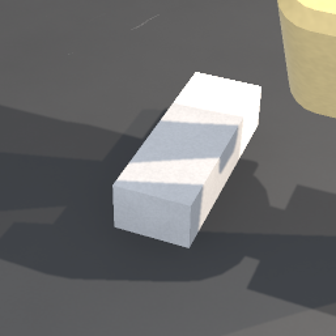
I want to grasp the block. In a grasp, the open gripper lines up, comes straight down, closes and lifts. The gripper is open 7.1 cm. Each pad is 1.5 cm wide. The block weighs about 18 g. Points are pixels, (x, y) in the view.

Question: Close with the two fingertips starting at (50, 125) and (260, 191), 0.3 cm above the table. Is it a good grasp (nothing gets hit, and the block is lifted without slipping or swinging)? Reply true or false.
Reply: true
